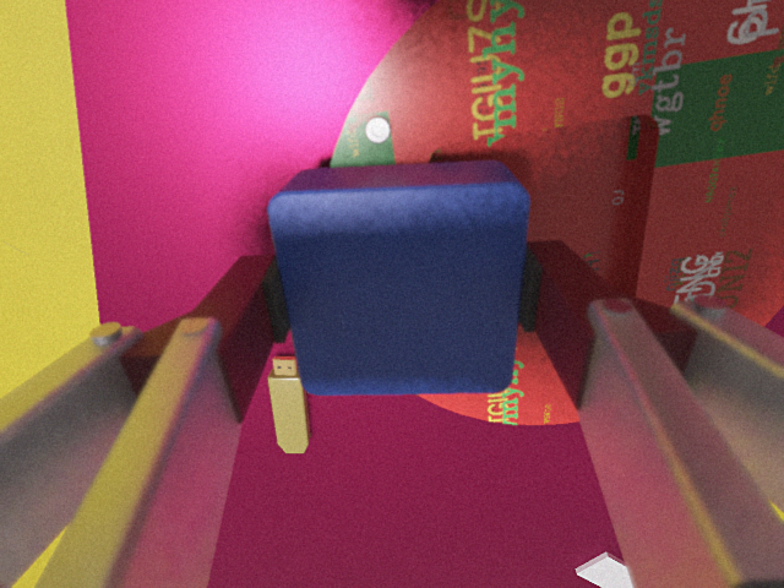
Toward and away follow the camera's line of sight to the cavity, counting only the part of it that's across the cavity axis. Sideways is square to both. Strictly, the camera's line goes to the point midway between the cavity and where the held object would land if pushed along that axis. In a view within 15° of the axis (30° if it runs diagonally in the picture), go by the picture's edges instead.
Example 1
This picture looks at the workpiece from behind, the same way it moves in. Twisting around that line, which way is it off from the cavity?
Clockwise.

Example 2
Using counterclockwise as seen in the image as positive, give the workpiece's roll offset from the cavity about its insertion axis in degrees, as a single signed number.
-5

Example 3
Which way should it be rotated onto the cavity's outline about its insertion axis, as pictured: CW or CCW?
CCW

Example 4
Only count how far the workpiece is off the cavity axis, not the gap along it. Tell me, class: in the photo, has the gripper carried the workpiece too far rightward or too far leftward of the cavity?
It has carried it too far leftward.

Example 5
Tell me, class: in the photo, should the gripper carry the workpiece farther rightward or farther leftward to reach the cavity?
It should carry it farther rightward.

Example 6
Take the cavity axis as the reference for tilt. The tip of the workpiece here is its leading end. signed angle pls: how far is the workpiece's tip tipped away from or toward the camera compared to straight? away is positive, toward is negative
+2°
